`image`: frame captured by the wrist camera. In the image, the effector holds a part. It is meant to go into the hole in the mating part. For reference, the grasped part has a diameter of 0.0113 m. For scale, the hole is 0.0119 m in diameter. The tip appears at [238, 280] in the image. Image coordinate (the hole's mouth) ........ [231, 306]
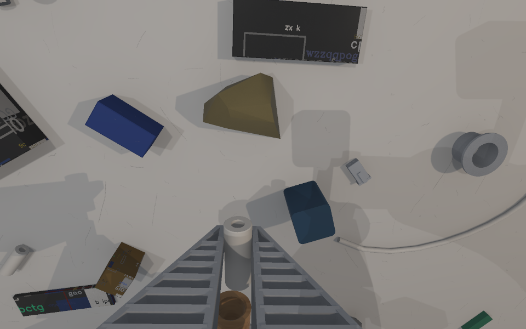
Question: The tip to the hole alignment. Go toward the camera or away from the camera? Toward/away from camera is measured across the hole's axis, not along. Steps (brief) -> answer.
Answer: Tip at [238, 280], hole at [231, 306]
Gap along the axis ≈ 9.8 mm
Pushed straight in, it lands at [237, 296]
Its miss has a component of 10.0 px away from the camera
Scale that way ≈ 1.94 px/mm
Offset = 10.0 / 1.94 = 5.2 mm
Answer: Toward
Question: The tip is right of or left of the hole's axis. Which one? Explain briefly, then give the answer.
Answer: Tip at [238, 280], hole at [231, 306]
Gap along the axis ≈ 9.8 mm
Pushed straight in, it lands at [237, 296]
Its miss has a component of 5.8 px right
Scale that way ≈ 2.29 px/mm
Offset = 5.8 / 2.29 = 2.5 mm
Answer: Right
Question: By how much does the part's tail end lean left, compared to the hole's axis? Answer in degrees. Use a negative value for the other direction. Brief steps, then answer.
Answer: Tip at [238, 280]
20 mm back along its center line: [237, 243]
If it were straight, that would be at [240, 244]
The difference has a component of 2.0 px left
At about 2.48 px/mm, that's 2.0 / 2.48 = 0.8 mm
Its tail end leans asin(0.8 / 20) = 2° that way, so its tip points right
Answer: 2
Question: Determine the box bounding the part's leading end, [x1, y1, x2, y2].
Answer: [225, 271, 251, 290]
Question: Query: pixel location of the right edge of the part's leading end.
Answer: [251, 280]
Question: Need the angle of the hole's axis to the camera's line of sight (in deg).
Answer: 39°
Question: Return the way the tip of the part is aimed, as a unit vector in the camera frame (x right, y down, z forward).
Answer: [-0.03, 0.91, 0.41]
